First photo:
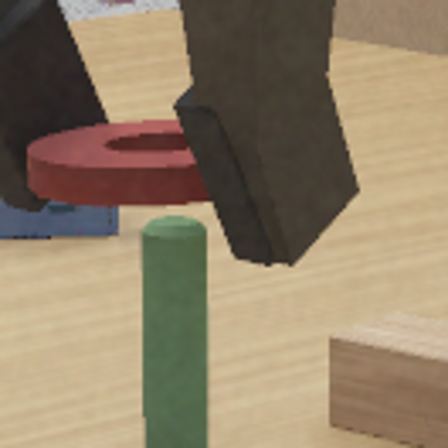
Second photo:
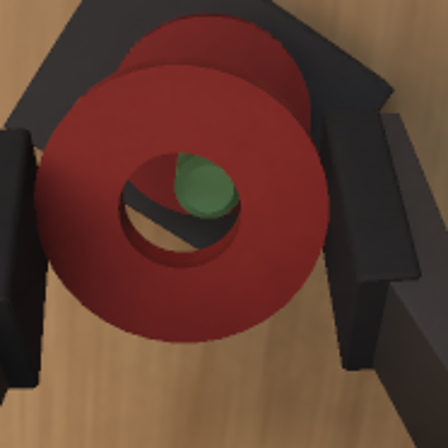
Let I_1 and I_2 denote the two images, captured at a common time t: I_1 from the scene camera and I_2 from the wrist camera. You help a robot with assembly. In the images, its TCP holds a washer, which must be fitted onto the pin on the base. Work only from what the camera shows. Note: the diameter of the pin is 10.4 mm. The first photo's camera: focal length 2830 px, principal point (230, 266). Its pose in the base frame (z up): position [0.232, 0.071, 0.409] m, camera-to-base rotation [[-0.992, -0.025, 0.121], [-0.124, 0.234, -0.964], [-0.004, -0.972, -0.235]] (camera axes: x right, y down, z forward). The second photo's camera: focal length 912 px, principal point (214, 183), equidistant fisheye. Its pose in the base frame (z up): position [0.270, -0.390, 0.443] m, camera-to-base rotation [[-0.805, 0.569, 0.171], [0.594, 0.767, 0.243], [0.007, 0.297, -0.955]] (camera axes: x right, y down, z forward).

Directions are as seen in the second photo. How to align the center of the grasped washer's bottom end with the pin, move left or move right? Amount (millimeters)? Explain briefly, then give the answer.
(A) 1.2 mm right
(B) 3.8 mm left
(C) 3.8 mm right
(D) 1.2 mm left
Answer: Leading end at (182, 197), pin at (208, 189)
Gap along the axis ≈ 5.9 mm
Pushed straight on, it lands at (183, 185)
Its miss has a component of 25.2 px left
Scale that way ≈ 6.67 px/mm
Offset = 25.2 / 6.67 = 3.8 mm
=> C
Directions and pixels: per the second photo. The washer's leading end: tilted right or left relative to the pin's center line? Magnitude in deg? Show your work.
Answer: Leading end at (182, 197)
10 mm back along its center line: (177, 222)
If it were straight, that would be at (180, 220)
The difference has a component of 2.8 px left
At about 7.5 px/mm, that's 2.8 / 7.5 = 0.4 mm
Its back end leans asin(0.4 / 10) = 2° that way, so its leading end points right
=> 2 deg right
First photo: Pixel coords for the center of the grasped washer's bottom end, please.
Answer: (159, 180)
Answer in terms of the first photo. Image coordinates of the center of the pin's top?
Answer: (174, 221)
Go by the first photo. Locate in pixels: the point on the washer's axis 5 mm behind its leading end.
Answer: (158, 148)
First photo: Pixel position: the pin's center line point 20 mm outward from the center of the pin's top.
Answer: (173, 94)
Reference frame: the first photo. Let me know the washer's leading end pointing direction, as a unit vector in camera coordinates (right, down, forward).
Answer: [0.05, 0.97, 0.22]
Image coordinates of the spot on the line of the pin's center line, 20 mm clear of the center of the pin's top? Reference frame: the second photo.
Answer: (208, 236)
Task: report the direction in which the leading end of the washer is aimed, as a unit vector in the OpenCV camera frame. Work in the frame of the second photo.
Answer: [0.03, -0.32, 0.95]
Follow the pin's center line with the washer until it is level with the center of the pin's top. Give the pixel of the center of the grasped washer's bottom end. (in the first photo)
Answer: (160, 216)
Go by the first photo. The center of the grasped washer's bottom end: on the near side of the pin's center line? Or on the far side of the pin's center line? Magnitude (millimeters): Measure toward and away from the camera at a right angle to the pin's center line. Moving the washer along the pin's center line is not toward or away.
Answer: 3.1 mm to the far side
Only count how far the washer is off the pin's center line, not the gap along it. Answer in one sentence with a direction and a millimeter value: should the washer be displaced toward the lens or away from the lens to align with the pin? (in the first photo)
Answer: It should be displaced 3.1 mm toward the lens.
